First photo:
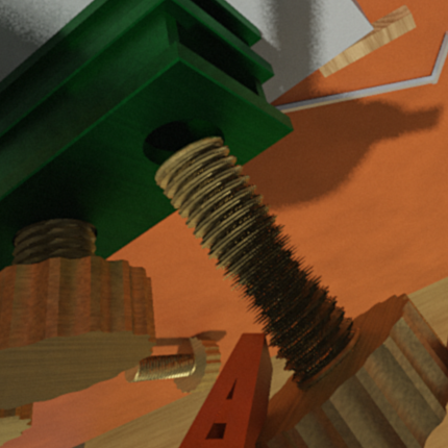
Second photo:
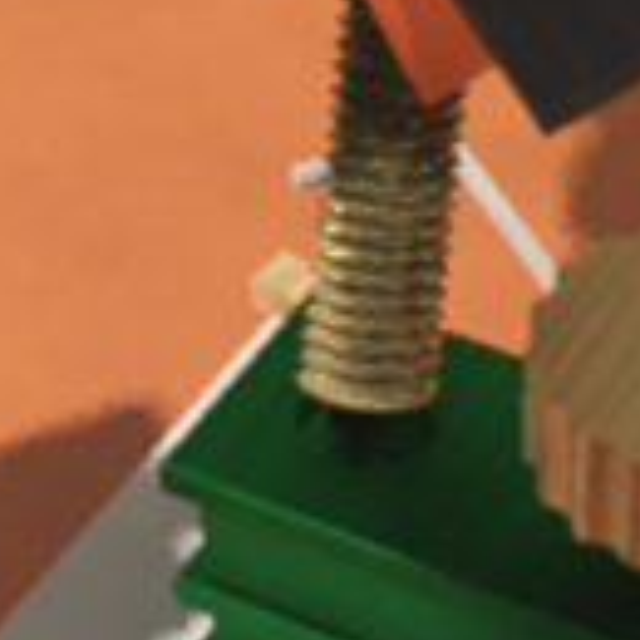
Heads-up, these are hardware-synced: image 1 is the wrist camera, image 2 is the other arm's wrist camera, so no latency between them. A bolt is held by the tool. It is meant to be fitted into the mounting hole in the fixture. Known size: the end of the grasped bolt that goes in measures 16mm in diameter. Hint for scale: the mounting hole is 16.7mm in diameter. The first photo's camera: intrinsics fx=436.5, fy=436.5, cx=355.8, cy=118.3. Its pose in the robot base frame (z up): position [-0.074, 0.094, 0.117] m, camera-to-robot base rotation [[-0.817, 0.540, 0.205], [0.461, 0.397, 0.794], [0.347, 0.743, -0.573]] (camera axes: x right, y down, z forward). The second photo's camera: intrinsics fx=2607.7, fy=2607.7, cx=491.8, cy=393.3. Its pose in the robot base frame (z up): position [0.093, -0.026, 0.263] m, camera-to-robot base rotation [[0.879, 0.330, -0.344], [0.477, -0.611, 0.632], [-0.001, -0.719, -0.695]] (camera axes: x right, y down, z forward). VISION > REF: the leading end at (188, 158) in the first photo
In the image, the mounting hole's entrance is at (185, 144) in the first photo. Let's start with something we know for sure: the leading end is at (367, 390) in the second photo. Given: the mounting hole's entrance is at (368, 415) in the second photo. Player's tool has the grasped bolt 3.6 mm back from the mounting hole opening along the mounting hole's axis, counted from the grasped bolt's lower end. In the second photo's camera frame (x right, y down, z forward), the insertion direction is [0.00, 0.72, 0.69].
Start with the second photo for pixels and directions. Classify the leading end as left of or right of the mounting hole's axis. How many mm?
0 mm
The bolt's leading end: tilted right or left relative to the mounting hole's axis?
Left
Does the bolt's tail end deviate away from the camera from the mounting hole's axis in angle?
Yes
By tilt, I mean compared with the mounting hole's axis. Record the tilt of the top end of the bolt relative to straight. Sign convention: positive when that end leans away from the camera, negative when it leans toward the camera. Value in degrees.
27°
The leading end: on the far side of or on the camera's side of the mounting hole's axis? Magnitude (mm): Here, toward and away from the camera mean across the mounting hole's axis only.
0 mm
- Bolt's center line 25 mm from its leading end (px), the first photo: (257, 255)
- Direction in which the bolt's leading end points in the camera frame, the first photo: [-0.62, -0.77, 0.16]
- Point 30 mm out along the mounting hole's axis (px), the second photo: (359, 214)
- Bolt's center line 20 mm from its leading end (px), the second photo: (385, 219)
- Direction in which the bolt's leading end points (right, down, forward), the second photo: [-0.11, 0.95, 0.28]
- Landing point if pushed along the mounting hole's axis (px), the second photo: (368, 413)
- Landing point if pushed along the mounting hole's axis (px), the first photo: (186, 144)
